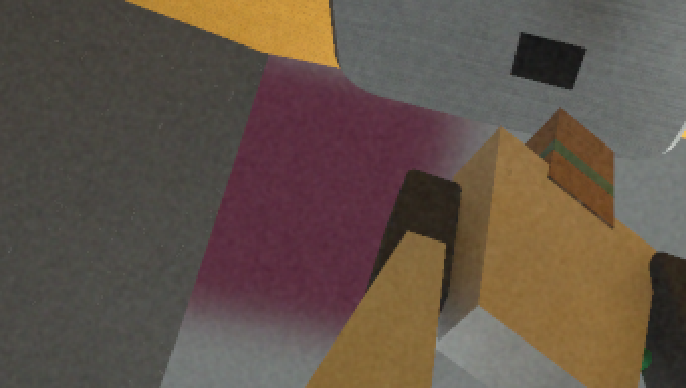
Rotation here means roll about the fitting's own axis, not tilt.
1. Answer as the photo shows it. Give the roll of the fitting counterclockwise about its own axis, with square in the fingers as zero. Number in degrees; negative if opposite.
-18
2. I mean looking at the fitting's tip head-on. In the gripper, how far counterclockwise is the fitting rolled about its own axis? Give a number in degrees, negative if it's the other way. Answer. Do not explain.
18
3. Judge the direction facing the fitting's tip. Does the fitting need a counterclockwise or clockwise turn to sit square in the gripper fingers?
Clockwise
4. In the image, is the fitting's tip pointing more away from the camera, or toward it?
Away
